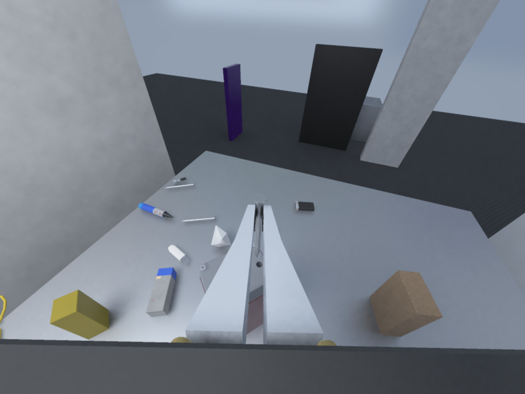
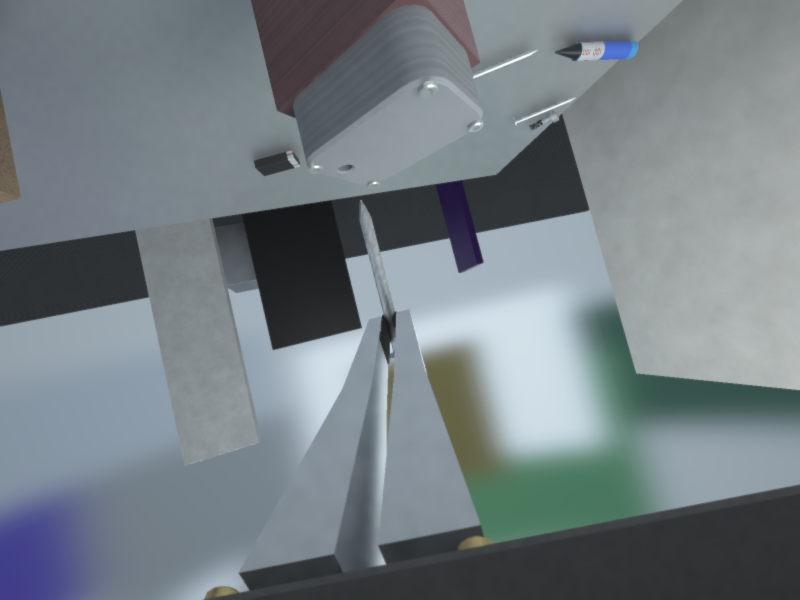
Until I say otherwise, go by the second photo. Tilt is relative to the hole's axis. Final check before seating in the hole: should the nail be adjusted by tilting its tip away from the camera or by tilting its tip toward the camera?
It should be adjusted by tilting its tip 9° away from the camera.
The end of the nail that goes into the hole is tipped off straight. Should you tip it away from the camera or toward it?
away
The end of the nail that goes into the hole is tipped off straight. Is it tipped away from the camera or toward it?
toward
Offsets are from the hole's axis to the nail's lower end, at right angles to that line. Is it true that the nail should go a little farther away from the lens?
Yes
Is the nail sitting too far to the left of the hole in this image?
No
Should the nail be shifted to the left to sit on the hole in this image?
Yes
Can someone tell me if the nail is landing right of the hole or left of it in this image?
It's landing right of it.
